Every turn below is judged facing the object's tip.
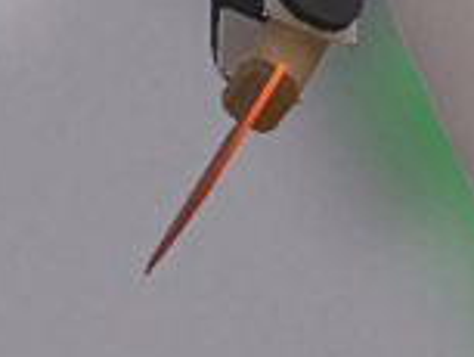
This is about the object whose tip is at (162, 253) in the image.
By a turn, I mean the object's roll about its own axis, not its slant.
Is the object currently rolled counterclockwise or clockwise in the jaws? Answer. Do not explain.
Counterclockwise
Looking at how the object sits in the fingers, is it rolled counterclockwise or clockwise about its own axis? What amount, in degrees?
Counterclockwise, 4 degrees
